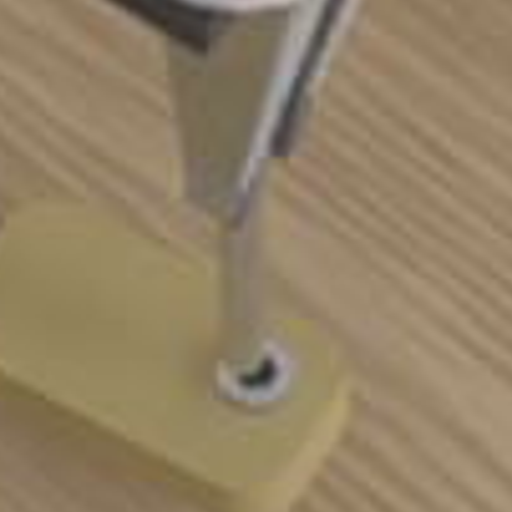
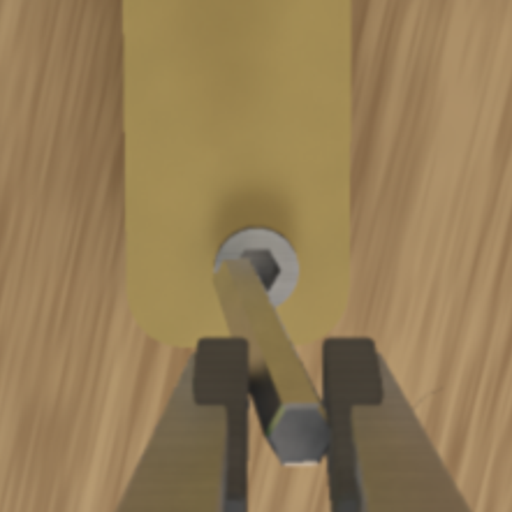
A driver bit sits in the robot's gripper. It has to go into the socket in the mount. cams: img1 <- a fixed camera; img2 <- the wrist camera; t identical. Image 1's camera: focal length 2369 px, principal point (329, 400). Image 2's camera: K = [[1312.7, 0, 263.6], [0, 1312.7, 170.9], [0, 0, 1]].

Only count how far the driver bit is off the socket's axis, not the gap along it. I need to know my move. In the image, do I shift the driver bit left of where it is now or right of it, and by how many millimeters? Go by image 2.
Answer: Right of it, 4 mm
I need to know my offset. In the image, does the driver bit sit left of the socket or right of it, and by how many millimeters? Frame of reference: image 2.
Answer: Left of it, 4 mm
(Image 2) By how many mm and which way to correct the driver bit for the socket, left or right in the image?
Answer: 4 mm right
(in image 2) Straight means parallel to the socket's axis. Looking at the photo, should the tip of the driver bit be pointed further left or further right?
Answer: It should be pointed further right.
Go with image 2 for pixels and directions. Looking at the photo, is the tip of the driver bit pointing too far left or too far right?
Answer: It's pointing too far left.
